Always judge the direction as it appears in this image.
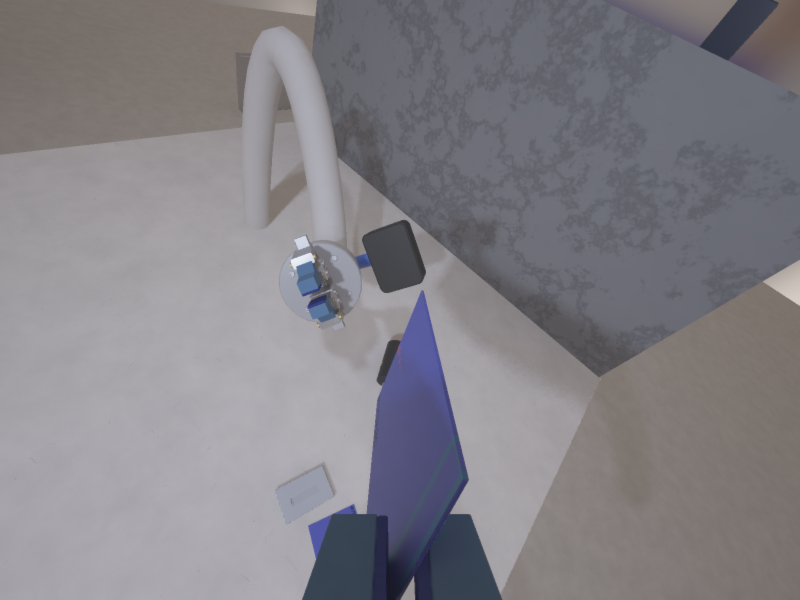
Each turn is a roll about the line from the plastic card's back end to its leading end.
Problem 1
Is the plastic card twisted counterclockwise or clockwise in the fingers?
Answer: Clockwise
